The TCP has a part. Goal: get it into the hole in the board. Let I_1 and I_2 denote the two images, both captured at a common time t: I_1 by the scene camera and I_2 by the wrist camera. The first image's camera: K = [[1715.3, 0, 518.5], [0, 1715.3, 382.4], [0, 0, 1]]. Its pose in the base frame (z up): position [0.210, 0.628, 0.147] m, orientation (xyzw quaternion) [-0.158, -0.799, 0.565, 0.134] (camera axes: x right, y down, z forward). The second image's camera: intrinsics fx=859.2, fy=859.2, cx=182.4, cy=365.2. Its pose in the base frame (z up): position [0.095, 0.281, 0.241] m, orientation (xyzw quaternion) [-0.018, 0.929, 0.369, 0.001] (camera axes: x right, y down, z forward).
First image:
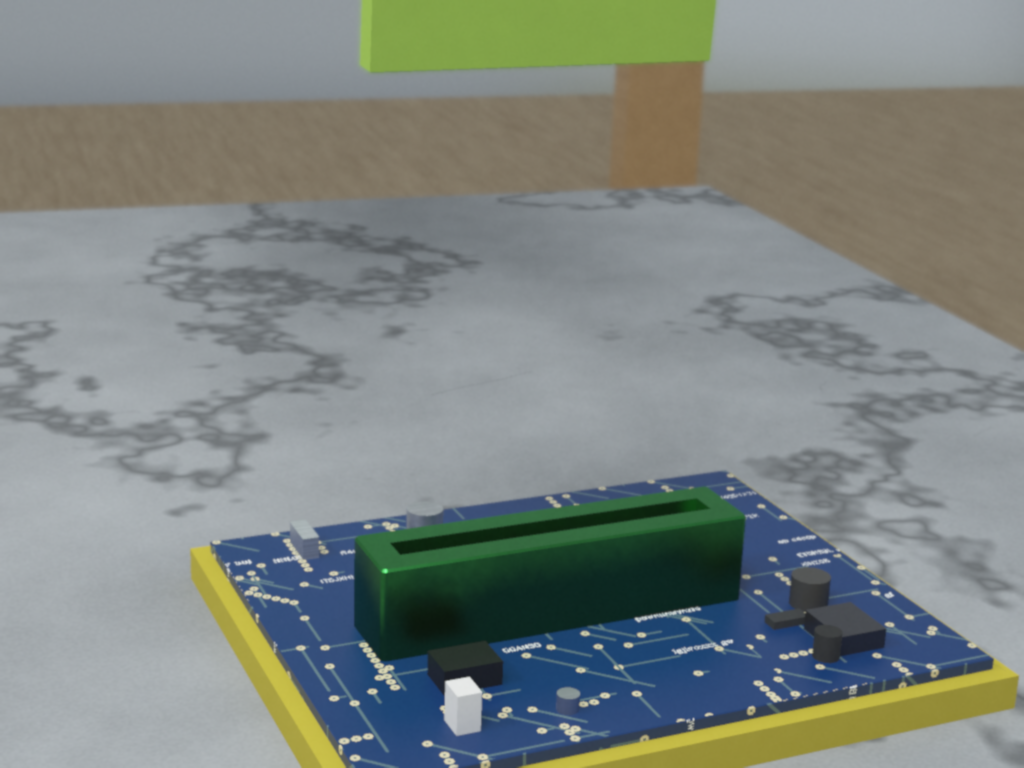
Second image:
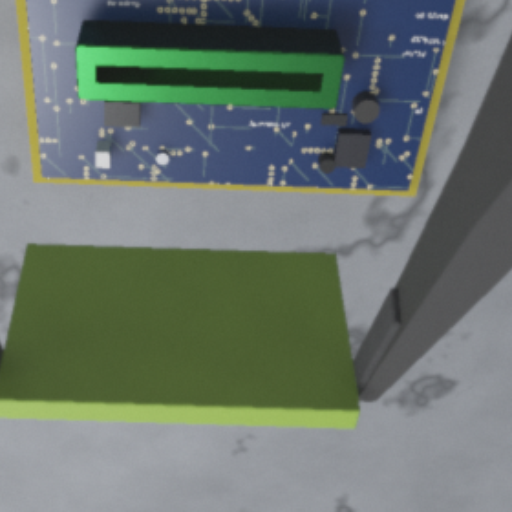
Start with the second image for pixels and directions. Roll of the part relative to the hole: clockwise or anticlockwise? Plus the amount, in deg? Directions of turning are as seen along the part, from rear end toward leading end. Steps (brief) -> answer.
Across its leading end, its midline runs from (28, 252) to (334, 261)
Matched to the hole, that would run from (28, 251) to (333, 262)
So it's rolled about 0°
Answer: 0 degrees

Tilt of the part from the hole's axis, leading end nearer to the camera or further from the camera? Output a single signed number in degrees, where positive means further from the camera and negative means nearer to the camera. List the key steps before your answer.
If it were straight, the part would be seen about 36° from end-on
It's seen about 40° from end-on
Its rear end leans 40 - 36 = 4° further from the camera, so its leading end points nearer to the camera
Answer: -4

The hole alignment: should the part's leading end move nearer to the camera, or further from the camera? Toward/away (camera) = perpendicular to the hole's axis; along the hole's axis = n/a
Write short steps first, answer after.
The second image: leading end at (181, 257), hole at (208, 78)
The first image: leading end at (541, 63), hole at (555, 525)
Let g be the gap along the axis, d the offset away from the second image's camera, and s the offset to the right in the second image
s ≈ -5.9 mm
In the second image it looks 32.6 mm out along the axis: 0.42 g + 0.91 d + 0.03 s = 32.6
In the first image it looks 72.7 mm out along the axis: 0.92 g - 0.35 d + 0.19 s = 72.7
Solving: g = 79.9 mm, d = -0.9 mm
Answer: Further
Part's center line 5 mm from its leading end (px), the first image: (543, 32)
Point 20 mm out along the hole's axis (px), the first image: (560, 418)
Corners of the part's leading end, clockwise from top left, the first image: (359, 66), (695, 55), (709, 61), (369, 73)
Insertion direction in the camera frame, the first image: [-0.04, 0.94, 0.33]
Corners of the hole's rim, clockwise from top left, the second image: (94, 64), (323, 73), (320, 92), (95, 83)
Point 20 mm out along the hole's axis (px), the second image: (209, 114)
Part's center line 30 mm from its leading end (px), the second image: (177, 372)
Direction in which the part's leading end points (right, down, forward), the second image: [0.02, -0.74, 0.67]
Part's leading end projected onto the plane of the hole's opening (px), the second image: (186, 74)
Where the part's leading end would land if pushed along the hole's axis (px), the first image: (522, 527)

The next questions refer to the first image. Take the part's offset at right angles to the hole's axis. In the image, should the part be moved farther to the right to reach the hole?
Yes
